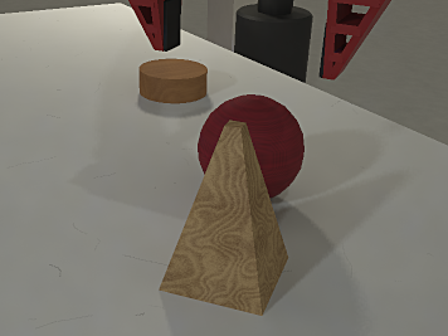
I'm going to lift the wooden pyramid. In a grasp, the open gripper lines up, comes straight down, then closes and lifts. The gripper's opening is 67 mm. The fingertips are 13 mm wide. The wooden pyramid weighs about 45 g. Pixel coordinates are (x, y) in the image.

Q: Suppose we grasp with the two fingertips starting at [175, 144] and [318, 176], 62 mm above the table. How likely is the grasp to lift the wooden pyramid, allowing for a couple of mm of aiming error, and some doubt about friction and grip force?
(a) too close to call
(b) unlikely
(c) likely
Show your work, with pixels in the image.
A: Way in: clear.
The fingers overlap it by 16 mm from their tips.
Width at the pads: 16 mm
Once gripped, the pads press on it about 15° from head-on.
Weight: about 45 g
Center of mass: [228, 234], 1 mm horizontally from the middle of where it's gripped
The pads can hold that.
Answer: c
